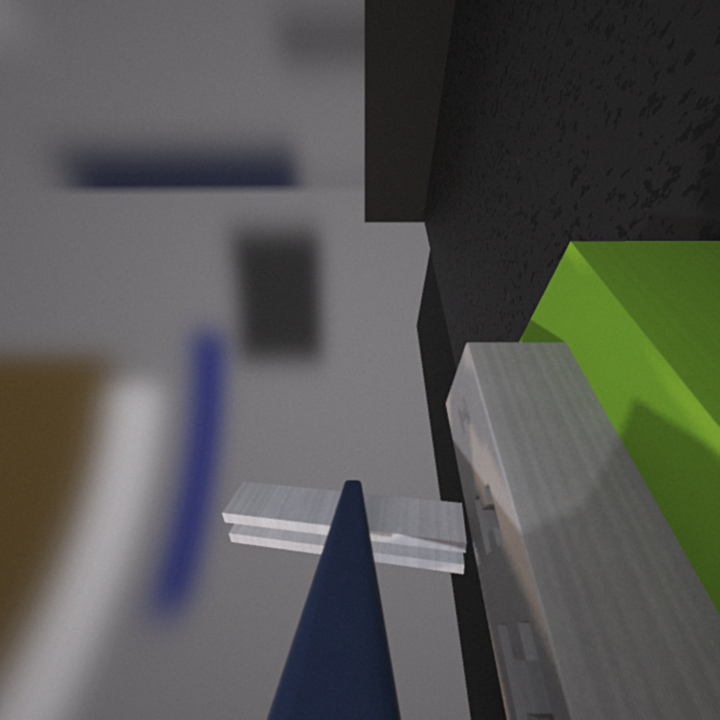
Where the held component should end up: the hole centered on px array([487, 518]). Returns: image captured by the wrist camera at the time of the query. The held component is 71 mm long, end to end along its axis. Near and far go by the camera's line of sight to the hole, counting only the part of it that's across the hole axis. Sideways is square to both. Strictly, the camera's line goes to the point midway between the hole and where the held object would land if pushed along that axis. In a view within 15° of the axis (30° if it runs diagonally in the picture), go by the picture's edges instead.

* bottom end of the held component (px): (462, 537)
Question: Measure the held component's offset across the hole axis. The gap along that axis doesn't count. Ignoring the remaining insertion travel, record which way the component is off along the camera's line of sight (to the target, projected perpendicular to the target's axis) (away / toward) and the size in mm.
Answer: Away, 18.7 mm
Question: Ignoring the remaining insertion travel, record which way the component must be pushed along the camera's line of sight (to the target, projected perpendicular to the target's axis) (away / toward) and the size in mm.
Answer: Toward, 18.7 mm
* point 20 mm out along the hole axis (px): (404, 517)
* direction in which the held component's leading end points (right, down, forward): [0.98, 0.02, -0.19]
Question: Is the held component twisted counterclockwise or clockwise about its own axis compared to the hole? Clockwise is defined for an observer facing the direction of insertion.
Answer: counterclockwise
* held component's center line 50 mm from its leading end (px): (296, 517)
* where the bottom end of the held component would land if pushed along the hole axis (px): (468, 537)
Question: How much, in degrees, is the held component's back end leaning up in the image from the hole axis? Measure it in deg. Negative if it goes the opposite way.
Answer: +6
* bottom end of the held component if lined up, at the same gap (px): (480, 518)
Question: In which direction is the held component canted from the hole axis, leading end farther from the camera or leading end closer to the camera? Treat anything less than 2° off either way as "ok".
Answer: closer
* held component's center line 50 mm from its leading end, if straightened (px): (287, 535)
